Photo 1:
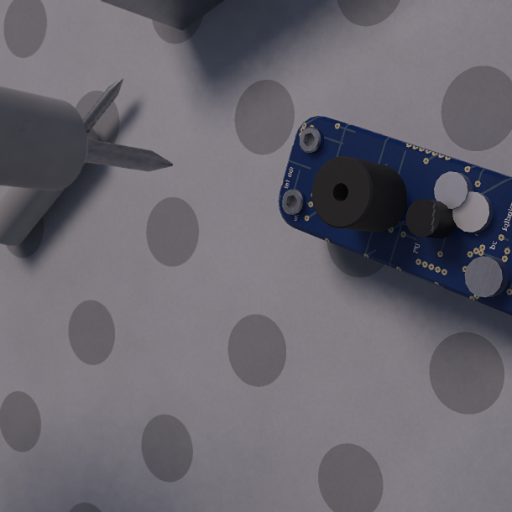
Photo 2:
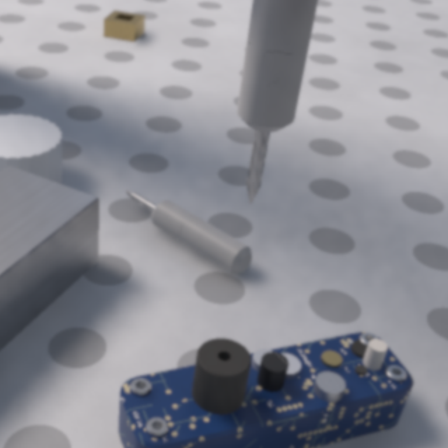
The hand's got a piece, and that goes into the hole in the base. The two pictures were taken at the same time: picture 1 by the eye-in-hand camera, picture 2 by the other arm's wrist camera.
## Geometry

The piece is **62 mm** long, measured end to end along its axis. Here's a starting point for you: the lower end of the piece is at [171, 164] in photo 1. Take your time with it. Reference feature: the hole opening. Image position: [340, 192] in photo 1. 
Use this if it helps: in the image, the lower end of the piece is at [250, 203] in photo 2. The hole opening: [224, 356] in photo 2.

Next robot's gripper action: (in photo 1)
It's lined up and straight, so push it straight in.
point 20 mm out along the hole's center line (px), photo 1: [276, 181]
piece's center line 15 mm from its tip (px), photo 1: [88, 150]
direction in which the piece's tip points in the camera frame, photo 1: [0.45, -0.04, 0.89]
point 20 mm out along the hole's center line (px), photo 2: [234, 293]
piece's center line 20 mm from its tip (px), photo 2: [265, 115]
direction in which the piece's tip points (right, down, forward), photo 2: [-0.08, 0.80, 0.59]
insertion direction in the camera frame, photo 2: [-0.07, 0.80, 0.59]
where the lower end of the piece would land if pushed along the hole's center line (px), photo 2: [224, 356]
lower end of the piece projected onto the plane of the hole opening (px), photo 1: [340, 192]
